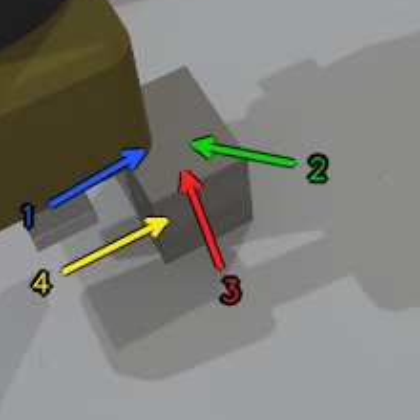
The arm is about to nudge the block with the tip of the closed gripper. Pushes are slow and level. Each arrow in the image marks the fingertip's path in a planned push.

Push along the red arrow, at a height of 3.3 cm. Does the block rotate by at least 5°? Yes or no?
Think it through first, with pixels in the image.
The push goes from (220, 266) to (185, 173).
In the image, it goes mostly up.
The center of mass is at (175, 164). Projected to the push's height, it's at (171, 140).
The push's line passes through the center of mass.
Pushing up, through the center of mass, slides it with almost no turn.
Answer: No
